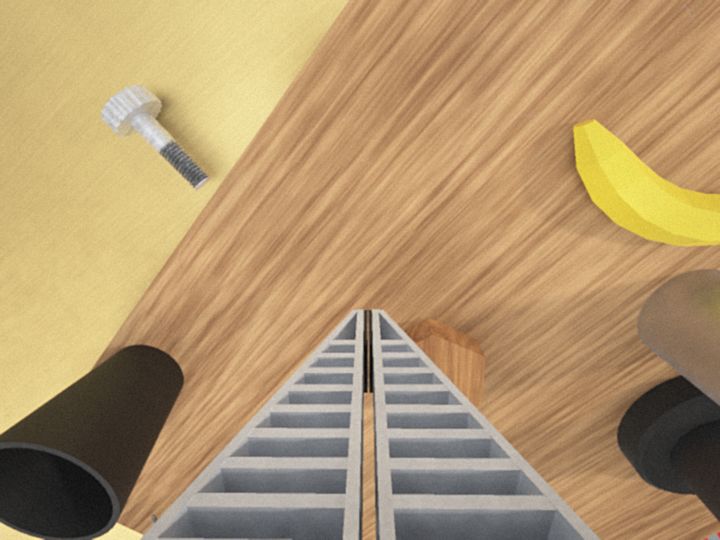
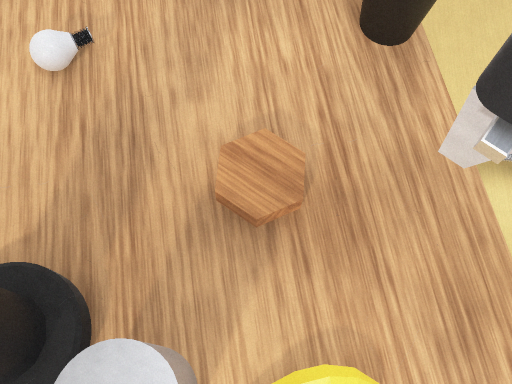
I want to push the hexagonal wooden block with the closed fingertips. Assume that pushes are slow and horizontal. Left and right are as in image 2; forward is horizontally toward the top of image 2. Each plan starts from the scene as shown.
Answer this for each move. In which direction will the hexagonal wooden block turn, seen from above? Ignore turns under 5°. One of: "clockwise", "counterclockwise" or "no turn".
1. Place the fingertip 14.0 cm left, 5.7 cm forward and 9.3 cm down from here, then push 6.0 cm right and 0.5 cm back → clockwise
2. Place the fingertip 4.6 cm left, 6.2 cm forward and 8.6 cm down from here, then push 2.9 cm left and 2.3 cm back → no turn
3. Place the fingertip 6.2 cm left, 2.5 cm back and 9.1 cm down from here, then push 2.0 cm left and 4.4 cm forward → counterclockwise
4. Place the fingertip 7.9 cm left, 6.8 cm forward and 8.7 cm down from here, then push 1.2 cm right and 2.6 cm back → clockwise
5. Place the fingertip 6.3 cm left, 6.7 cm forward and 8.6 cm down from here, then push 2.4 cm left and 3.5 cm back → no turn
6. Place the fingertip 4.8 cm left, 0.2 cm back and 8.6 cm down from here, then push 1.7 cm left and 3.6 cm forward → counterclockwise
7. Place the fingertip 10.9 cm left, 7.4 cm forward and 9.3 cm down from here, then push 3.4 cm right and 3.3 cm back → clockwise
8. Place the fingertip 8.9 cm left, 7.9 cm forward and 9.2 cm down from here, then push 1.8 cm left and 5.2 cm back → counterclockwise
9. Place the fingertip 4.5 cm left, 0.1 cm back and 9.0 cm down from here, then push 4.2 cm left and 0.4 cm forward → clockwise
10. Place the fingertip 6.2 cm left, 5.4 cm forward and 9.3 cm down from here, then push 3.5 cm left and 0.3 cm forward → counterclockwise
